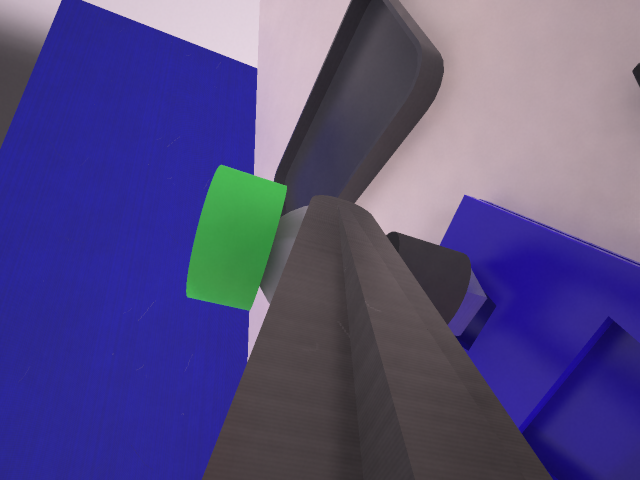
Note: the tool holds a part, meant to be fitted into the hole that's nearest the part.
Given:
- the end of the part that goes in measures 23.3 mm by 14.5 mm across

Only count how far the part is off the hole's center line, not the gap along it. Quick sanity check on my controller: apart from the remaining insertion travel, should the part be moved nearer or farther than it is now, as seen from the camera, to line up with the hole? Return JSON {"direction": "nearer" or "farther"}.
{"direction": "farther"}

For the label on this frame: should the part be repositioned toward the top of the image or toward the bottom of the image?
Bottom

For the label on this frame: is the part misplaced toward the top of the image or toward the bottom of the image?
Top

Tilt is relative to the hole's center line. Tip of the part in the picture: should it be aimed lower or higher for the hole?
higher

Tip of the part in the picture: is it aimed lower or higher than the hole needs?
lower

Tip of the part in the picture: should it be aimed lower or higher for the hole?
higher

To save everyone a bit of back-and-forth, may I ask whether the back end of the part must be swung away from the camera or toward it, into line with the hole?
Toward

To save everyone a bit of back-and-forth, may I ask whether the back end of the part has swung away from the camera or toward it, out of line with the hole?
Away

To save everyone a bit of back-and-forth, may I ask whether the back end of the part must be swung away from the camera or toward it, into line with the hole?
Toward

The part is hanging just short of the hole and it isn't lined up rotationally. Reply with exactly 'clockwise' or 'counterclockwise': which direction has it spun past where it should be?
clockwise
